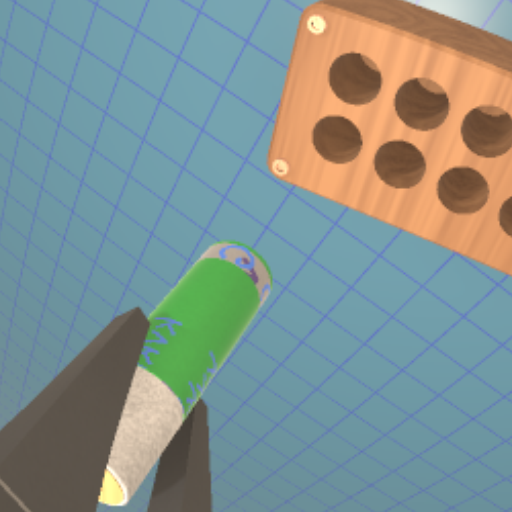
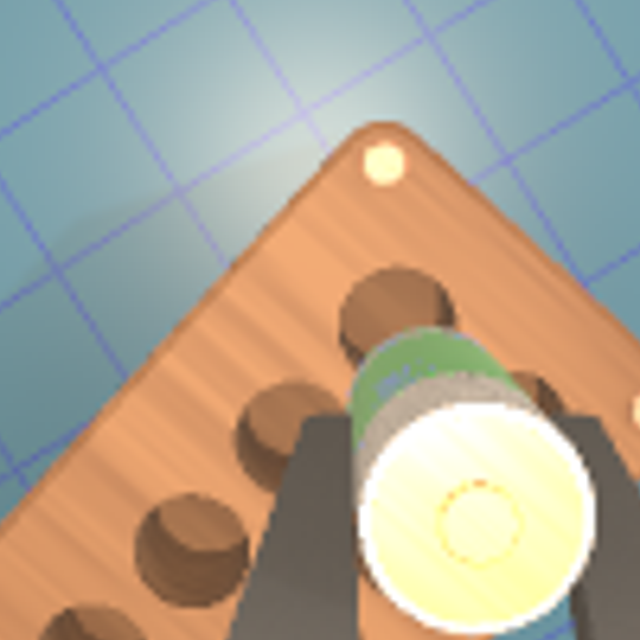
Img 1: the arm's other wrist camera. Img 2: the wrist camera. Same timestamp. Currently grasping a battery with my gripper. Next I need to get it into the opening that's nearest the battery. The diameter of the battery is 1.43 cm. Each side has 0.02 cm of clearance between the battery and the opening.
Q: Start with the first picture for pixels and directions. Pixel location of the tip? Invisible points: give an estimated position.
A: (238,271)
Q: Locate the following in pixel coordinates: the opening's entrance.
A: (336,139)
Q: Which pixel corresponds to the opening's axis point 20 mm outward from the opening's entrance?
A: (314,169)
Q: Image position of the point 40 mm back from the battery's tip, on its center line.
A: (121,423)
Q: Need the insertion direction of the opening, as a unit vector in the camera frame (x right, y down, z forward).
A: [0.39, -0.49, 0.78]
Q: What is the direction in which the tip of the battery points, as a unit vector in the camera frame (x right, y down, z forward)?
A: [0.39, -0.49, 0.78]
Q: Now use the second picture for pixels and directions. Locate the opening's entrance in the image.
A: (397,326)
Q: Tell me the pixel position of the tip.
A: (429,408)
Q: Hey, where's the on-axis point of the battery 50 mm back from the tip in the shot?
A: (478,521)
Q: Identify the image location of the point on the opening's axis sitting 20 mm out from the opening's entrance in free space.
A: (405,342)
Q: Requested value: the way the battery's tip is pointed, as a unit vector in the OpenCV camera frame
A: [0.00, -0.12, 0.99]
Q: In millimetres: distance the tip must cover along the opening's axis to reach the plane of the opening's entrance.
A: 67.0 mm
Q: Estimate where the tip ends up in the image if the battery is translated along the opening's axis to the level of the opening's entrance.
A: (397,335)
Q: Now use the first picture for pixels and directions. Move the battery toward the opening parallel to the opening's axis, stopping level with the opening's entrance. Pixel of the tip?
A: (340,138)
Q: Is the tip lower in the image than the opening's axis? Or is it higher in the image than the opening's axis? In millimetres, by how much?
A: higher, 0.5 mm
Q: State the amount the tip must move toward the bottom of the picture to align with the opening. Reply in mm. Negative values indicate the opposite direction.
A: +0.5
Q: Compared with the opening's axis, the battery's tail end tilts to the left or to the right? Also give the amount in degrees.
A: 0.0°
